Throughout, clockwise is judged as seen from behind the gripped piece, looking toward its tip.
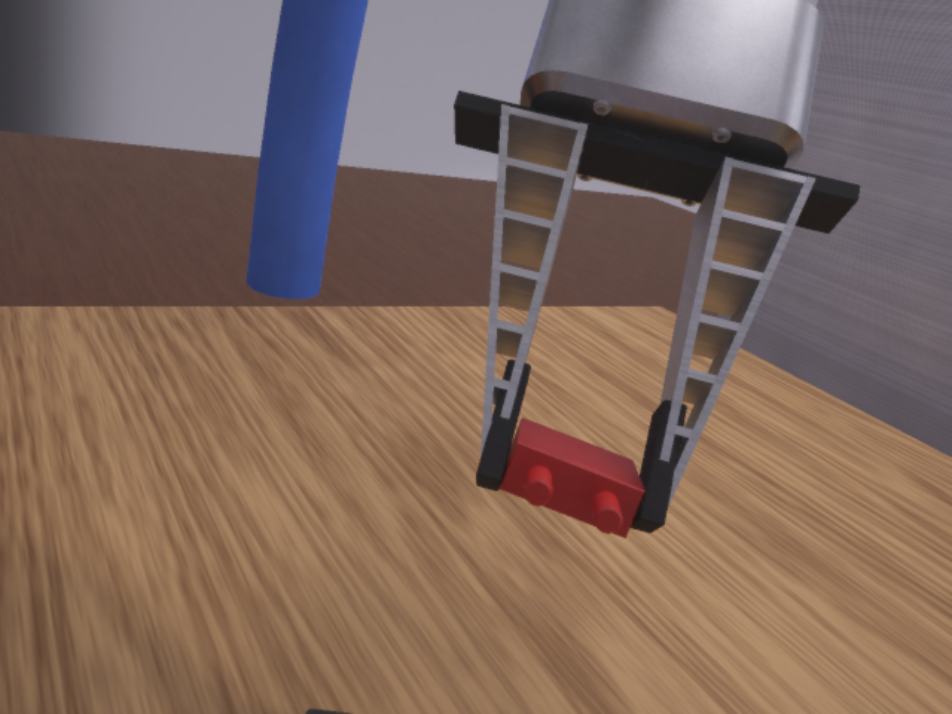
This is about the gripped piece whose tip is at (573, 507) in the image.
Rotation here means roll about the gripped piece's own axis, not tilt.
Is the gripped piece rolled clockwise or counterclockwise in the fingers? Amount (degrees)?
7 degrees counterclockwise
